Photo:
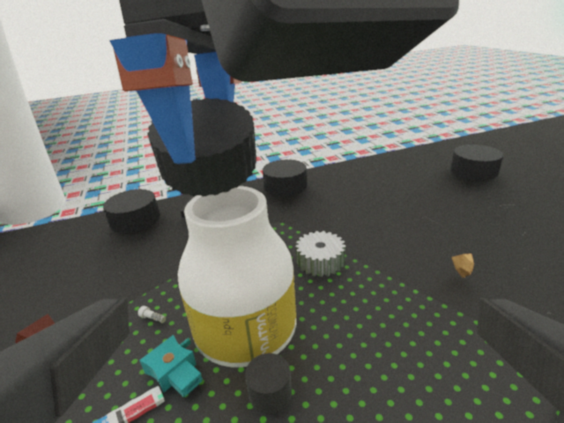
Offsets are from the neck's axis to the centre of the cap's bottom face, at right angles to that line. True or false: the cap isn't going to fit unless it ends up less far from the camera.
True
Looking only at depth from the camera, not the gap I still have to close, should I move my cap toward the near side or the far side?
Toward the near side.
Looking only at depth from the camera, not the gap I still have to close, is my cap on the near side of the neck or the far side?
It's on the far side.
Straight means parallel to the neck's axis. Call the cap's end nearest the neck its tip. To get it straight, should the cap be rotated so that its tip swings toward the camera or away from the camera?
Toward the camera
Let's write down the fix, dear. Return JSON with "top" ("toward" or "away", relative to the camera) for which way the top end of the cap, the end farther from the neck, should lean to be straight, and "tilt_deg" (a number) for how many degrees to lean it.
{"top": "away", "tilt_deg": 16}
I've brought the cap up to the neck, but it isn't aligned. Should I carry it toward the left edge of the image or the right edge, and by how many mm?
The right edge, 5 mm
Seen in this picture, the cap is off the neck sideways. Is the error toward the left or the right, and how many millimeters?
Toward the left, 5 mm
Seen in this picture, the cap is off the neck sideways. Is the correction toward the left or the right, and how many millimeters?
Toward the right, 5 mm
